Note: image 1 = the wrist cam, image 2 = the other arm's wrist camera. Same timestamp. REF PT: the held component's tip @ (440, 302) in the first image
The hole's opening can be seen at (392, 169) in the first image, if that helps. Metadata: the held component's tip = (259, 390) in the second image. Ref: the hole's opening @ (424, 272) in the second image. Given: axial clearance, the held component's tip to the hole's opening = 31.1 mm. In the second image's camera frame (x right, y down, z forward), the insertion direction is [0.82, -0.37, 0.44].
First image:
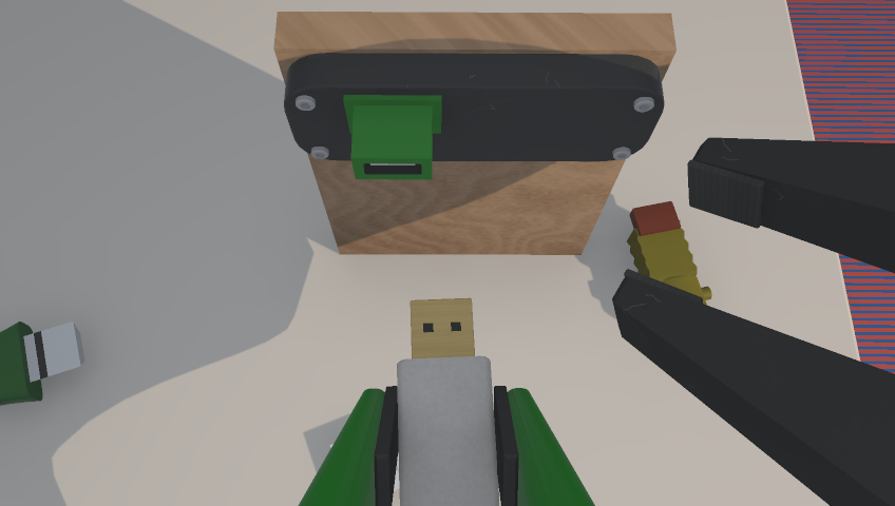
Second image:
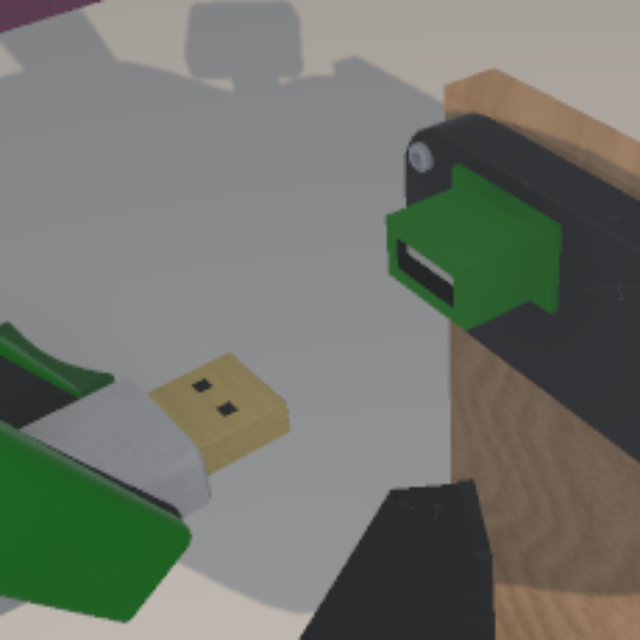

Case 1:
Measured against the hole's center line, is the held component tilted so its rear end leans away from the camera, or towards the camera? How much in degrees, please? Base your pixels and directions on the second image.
Towards, 1.1°

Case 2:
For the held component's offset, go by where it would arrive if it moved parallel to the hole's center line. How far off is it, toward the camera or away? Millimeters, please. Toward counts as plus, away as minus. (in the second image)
+10 mm

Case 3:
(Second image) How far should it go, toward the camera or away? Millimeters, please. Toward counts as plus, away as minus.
-10 mm

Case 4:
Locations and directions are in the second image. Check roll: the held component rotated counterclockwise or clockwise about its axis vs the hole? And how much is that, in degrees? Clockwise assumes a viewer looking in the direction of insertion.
Counterclockwise, 0.1°

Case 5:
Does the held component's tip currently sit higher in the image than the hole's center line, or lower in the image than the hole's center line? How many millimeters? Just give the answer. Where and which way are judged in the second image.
Lower, 5 mm

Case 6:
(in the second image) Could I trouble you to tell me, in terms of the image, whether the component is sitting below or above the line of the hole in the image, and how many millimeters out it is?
Below, 5 mm
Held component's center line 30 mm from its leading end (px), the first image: (447, 459)
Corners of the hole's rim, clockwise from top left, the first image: (362, 163), (421, 163), (421, 174), (364, 174)
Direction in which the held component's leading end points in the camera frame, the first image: [-0.04, -0.93, 0.36]
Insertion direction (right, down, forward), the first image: [0.00, -0.93, 0.38]
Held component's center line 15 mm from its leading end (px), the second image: (146, 449)
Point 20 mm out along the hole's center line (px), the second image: (295, 330)
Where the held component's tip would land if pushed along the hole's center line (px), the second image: (474, 290)
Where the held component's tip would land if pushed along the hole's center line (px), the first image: (441, 163)
